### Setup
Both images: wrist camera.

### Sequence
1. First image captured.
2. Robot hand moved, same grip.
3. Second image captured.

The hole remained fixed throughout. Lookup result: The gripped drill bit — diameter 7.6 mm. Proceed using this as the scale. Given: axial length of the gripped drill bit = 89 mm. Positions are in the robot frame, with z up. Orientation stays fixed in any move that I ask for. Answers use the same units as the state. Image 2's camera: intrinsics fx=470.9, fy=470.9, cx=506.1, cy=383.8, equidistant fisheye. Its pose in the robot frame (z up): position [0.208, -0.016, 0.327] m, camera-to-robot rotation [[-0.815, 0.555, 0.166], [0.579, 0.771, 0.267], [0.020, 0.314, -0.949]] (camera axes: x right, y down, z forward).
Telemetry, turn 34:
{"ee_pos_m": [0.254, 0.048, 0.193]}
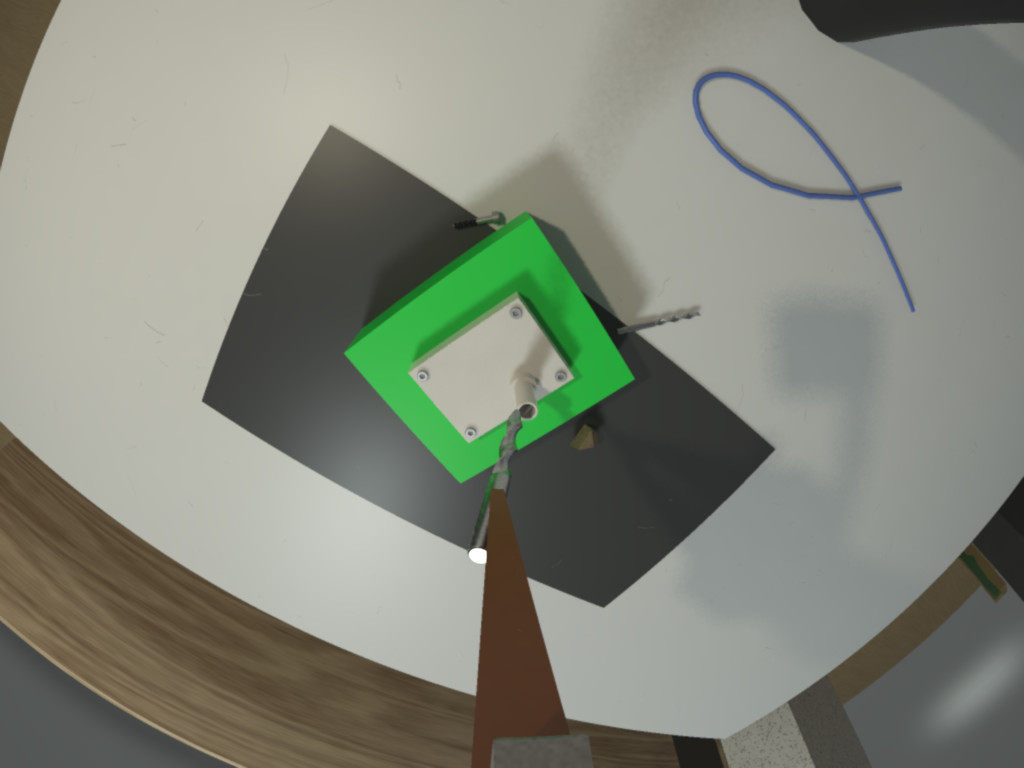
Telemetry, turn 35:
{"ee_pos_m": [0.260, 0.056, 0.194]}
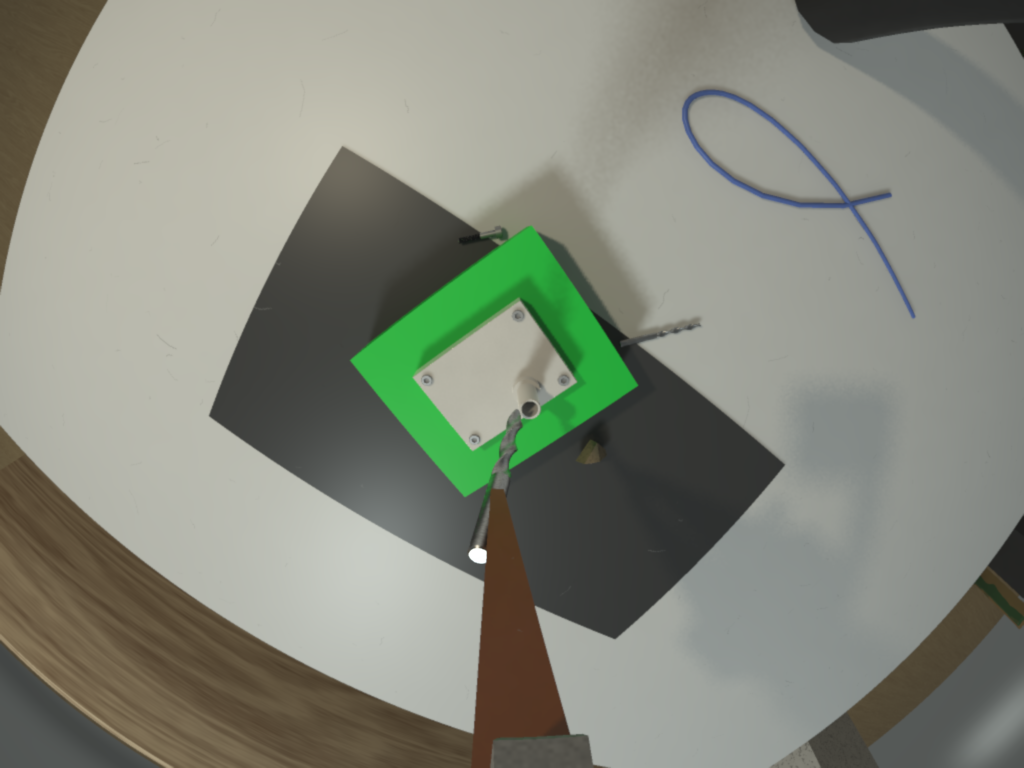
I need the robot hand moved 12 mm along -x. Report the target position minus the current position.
[-0.012, 0.000, 0.000]
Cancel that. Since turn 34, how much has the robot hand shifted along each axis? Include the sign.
[0.006, 0.008, 0.001]
